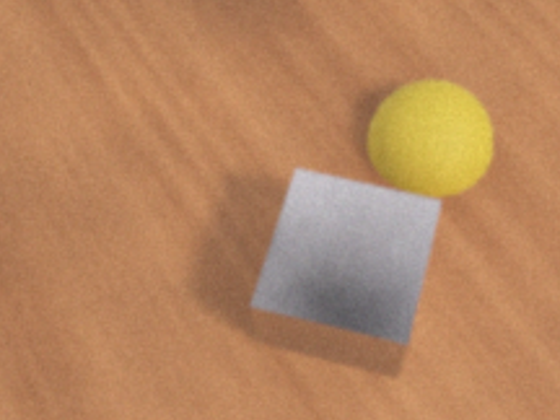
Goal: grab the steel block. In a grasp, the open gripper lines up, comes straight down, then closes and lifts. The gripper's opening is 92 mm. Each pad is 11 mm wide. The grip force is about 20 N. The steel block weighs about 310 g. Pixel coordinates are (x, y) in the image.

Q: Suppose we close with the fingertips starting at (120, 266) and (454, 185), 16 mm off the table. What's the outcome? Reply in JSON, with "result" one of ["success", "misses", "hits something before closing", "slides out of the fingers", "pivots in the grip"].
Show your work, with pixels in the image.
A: Way in: clear.
The fingers overlap it by 9 mm from their tips.
They meet a corner or a slope.
That's too steep for friction to hold.
Answer: {"result": "slides out of the fingers"}
